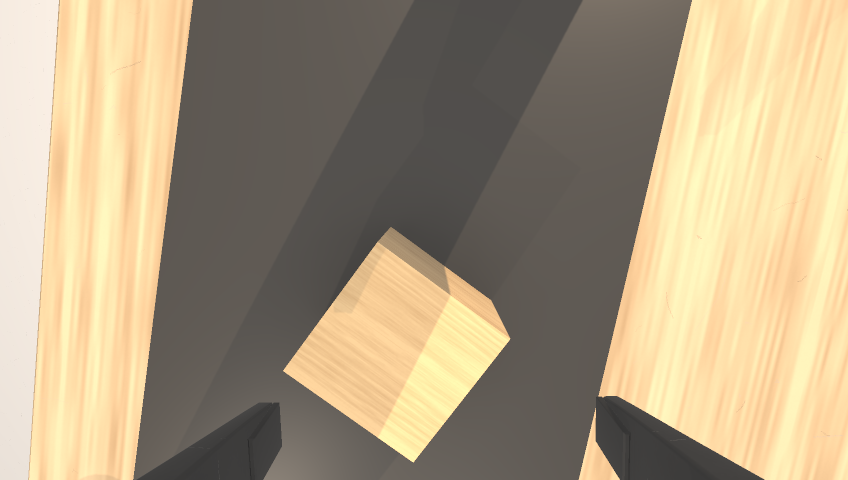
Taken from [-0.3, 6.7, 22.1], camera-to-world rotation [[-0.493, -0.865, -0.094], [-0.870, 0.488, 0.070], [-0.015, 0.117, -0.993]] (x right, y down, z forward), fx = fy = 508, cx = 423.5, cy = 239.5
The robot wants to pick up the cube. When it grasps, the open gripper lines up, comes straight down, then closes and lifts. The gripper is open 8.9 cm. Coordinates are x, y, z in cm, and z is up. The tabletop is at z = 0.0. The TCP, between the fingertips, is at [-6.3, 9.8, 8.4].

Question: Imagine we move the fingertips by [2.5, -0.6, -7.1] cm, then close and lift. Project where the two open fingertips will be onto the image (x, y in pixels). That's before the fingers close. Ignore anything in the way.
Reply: [312, 286] and [526, 282]

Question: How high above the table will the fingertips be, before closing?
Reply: 1.3 cm

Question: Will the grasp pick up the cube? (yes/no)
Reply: yes
